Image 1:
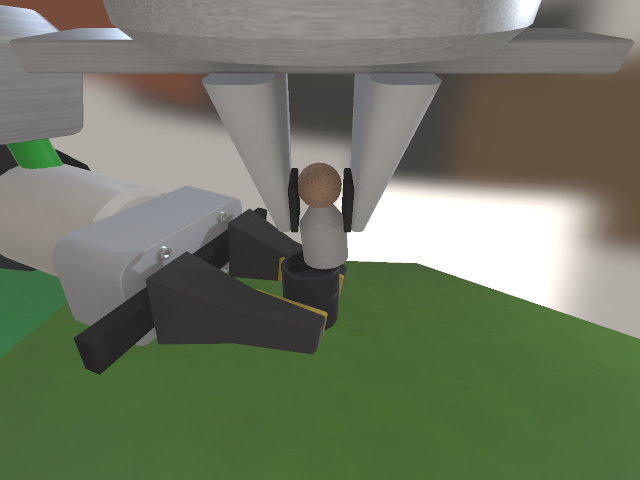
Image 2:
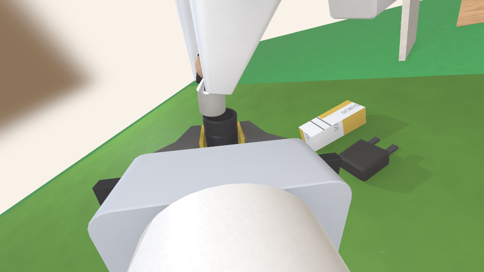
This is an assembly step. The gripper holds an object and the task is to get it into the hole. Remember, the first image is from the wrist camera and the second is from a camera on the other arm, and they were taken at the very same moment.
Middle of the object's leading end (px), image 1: [326, 257]
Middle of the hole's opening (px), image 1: [310, 263]
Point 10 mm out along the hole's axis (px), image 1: [310, 238]
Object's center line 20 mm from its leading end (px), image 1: [321, 206]
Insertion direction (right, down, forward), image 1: [0.00, 0.89, 0.46]
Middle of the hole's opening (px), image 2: [219, 114]
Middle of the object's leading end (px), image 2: [212, 110]
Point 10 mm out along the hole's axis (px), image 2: [218, 98]
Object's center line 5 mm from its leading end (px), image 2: [212, 103]
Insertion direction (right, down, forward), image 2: [0.03, 0.84, 0.54]
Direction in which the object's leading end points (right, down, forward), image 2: [-0.02, 0.80, 0.60]
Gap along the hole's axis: 0.8 mm
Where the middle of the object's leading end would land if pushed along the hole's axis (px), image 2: [212, 111]
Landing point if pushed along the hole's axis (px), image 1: [326, 259]
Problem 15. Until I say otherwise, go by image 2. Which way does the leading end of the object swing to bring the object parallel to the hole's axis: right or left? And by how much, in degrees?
2 deg right
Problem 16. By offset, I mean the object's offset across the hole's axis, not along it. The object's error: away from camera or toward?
Away from the camera.
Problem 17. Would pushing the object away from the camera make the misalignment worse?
Yes
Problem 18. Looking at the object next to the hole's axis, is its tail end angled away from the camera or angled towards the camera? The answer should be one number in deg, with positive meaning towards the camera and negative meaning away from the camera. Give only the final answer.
5
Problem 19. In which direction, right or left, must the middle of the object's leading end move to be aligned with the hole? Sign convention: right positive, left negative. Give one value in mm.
3.9
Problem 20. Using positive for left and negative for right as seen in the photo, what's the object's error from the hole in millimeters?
+3.9 mm
